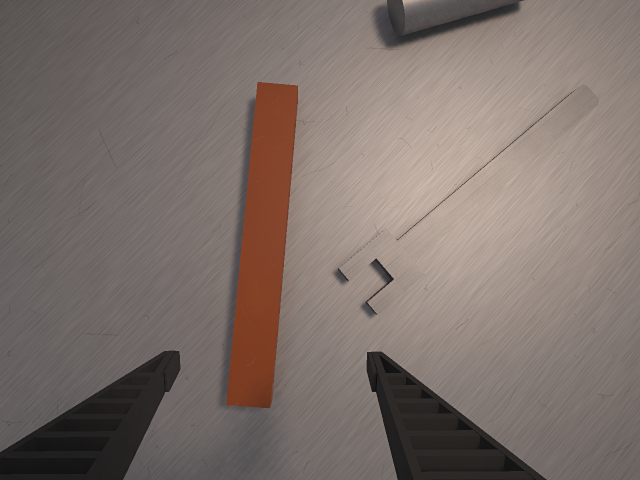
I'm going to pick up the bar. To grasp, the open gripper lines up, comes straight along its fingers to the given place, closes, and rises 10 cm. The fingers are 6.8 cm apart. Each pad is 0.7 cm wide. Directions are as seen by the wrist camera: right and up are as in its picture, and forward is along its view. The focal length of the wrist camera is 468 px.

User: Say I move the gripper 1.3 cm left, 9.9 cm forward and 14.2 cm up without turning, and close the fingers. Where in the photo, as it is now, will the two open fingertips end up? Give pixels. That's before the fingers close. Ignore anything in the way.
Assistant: (208, 68) and (327, 71)

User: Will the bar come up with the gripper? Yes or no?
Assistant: No

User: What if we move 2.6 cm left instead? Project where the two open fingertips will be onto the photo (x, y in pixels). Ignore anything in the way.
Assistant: (108, 360) and (295, 360)

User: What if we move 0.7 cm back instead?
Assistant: (174, 365) and (368, 365)
